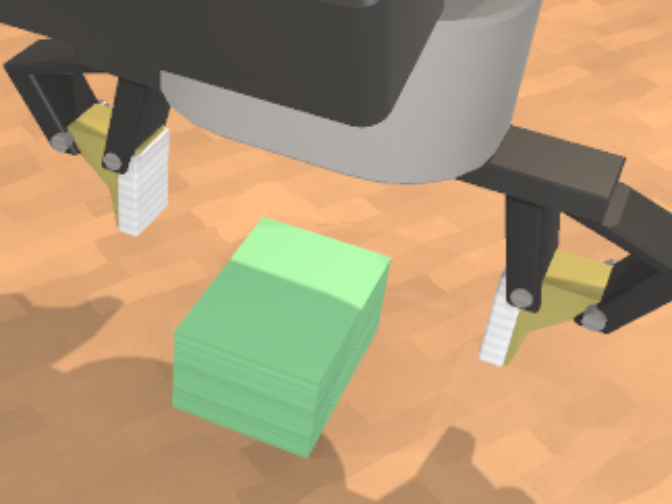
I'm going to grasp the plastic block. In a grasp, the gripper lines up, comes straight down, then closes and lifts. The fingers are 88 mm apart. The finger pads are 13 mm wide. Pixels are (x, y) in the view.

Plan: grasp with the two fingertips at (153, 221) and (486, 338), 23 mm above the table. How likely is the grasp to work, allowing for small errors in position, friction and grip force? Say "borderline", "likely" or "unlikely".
borderline
